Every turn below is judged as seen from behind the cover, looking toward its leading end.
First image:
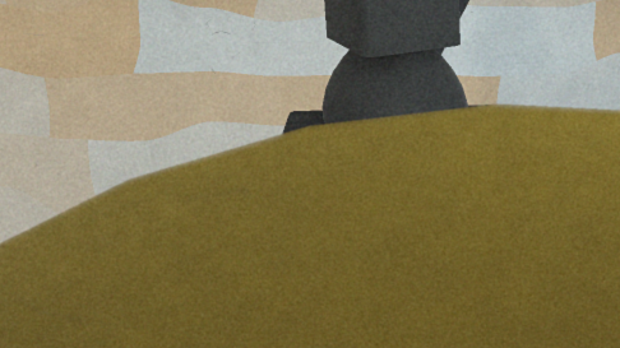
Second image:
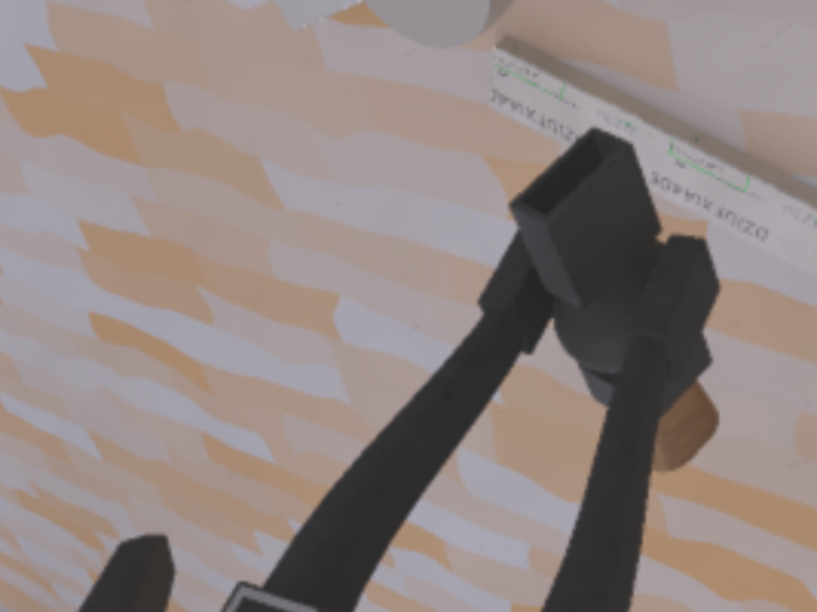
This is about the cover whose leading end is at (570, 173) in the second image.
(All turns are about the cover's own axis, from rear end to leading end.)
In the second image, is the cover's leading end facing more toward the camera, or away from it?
toward
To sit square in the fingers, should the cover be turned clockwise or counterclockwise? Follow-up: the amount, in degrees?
20° clockwise
